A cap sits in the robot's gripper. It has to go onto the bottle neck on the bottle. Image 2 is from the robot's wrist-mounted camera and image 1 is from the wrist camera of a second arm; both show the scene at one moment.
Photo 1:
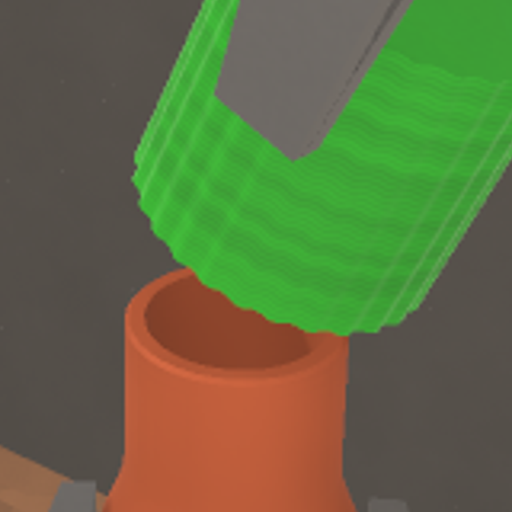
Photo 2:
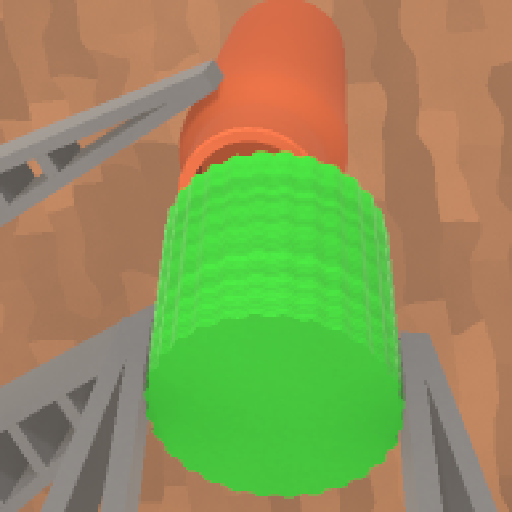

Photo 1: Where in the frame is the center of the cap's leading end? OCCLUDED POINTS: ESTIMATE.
(282, 212)
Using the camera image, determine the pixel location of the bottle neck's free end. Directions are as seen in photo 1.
(236, 317)
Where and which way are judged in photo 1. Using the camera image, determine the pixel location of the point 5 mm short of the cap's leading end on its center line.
(305, 169)
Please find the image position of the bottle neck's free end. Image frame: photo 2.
(250, 200)
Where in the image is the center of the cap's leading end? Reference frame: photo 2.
(275, 239)
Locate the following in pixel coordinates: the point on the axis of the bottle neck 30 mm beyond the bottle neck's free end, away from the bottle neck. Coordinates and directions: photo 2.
(231, 282)
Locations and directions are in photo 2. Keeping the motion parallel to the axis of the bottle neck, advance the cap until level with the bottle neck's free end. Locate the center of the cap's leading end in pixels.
(279, 216)
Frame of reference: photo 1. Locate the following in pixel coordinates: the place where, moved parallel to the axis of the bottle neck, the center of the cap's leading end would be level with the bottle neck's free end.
(279, 307)
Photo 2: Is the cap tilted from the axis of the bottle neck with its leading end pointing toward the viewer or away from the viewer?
Toward
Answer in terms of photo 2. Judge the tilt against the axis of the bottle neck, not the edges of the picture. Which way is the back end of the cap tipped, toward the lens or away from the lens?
Away from the lens
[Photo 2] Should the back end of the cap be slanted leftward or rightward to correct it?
It should be slanted leftward.
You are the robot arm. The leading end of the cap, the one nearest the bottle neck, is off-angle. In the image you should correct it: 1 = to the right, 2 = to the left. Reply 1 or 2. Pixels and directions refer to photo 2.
1
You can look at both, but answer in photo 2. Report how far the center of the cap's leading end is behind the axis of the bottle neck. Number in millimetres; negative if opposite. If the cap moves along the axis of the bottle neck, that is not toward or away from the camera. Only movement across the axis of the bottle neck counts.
1
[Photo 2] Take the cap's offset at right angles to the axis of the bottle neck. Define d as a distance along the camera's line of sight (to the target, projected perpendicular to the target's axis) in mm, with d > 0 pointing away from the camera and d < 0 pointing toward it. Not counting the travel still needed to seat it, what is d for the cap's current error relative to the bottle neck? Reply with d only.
1
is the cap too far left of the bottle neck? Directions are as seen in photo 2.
no
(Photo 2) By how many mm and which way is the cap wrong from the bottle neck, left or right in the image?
4 mm right
